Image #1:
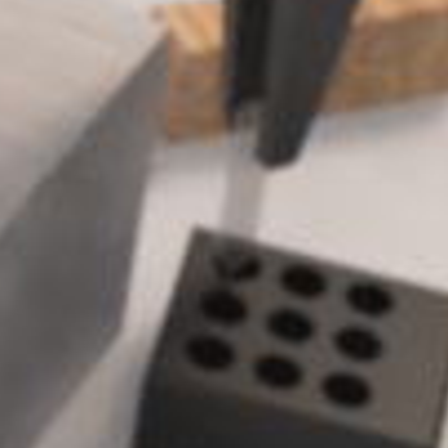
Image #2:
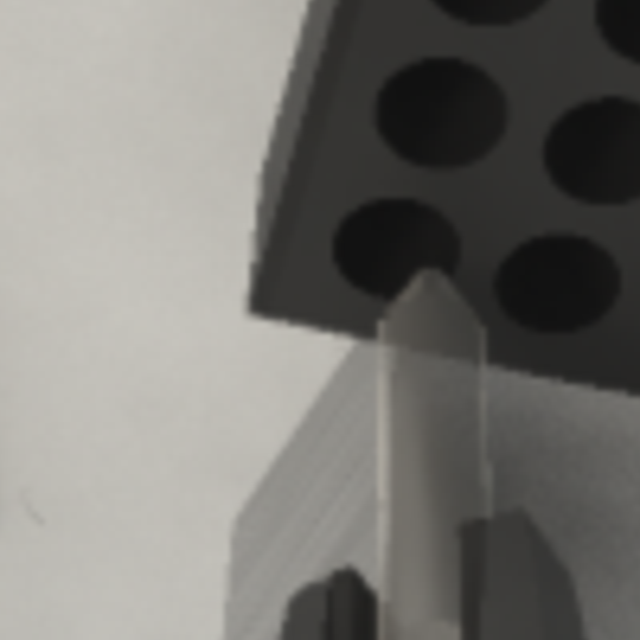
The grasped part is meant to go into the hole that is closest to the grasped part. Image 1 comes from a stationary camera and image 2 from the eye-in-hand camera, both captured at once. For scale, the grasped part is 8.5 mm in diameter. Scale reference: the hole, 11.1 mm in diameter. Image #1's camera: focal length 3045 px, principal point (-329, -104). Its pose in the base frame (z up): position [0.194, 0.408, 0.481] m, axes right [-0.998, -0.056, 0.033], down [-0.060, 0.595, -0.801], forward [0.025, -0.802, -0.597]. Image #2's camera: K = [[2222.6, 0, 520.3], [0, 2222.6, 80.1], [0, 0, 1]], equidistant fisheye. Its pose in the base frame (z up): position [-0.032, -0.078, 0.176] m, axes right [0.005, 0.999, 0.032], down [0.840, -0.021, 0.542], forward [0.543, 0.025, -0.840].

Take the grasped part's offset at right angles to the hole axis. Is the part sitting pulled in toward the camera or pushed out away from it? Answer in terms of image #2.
Pushed out away from the camera, 2.1 mm.

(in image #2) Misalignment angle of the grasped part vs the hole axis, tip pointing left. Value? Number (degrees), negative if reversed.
0.5

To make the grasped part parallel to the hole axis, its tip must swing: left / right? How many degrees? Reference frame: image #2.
Right, 0.5°

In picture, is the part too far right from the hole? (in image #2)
Yes

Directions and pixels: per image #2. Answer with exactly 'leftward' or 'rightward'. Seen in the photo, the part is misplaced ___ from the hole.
rightward
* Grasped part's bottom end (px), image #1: (229, 268)
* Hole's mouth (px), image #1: (237, 264)
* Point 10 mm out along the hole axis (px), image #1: (244, 230)
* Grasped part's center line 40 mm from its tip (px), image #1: (256, 129)
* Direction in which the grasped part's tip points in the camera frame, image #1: [-0.03, 0.80, 0.60]
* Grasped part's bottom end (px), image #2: (430, 277)
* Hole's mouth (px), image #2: (396, 249)
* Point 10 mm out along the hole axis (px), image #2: (394, 323)
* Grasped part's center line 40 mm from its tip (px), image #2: (435, 618)
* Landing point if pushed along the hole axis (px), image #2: (430, 269)
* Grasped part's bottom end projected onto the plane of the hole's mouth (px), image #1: (228, 272)

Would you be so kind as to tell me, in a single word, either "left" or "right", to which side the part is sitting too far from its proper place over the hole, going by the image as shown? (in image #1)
left
